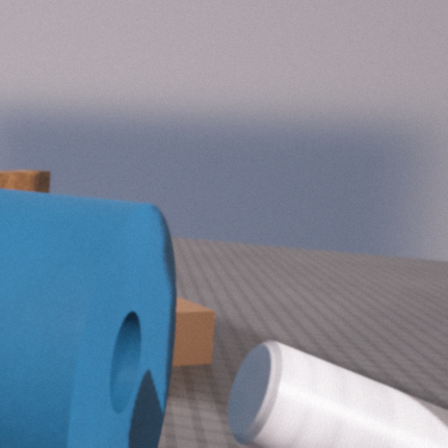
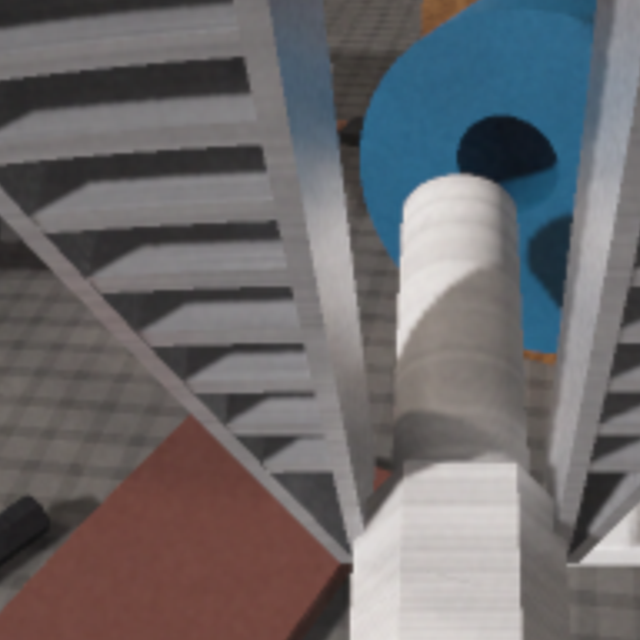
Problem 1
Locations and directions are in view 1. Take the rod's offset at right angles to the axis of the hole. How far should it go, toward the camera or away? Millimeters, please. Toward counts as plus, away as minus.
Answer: -1 mm

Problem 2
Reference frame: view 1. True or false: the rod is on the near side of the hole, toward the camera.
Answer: True

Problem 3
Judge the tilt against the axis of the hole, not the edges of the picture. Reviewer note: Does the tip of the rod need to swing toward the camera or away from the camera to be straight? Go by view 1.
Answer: The tip needs to swing 26° away from the camera.

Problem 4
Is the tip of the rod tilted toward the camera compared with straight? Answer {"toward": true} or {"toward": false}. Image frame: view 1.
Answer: {"toward": true}

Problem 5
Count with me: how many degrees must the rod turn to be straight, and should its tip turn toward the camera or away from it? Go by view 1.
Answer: 26 degrees, away from the camera.

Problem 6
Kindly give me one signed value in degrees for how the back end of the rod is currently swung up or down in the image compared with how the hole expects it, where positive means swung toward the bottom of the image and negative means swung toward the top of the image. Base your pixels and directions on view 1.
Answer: +10°

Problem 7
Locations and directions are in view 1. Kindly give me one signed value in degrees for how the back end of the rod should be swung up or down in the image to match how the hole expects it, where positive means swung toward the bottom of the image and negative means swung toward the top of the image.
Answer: -10°

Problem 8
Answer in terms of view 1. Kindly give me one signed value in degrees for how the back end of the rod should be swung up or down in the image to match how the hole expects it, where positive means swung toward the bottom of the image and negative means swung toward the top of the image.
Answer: -10°
